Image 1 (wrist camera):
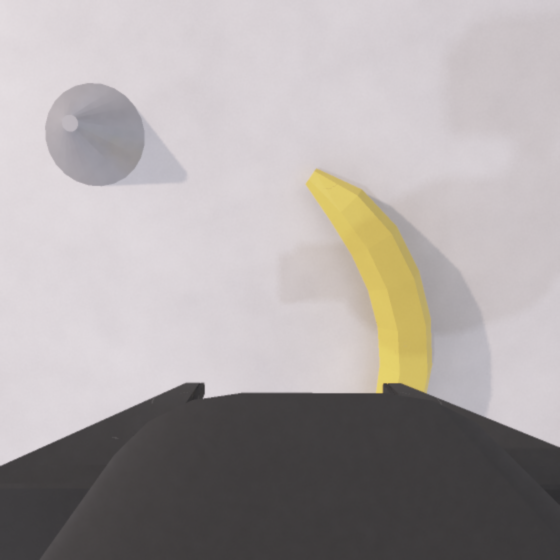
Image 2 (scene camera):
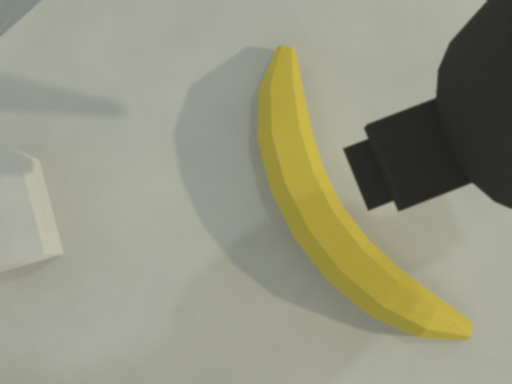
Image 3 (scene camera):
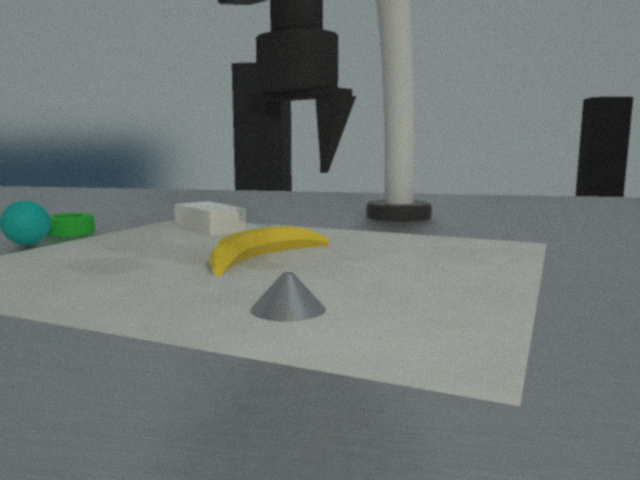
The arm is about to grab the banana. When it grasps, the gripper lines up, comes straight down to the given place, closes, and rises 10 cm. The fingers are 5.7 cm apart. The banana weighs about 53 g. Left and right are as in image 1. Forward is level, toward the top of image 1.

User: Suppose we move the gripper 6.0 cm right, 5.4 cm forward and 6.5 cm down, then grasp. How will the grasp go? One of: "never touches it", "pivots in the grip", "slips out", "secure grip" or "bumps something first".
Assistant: bumps something first
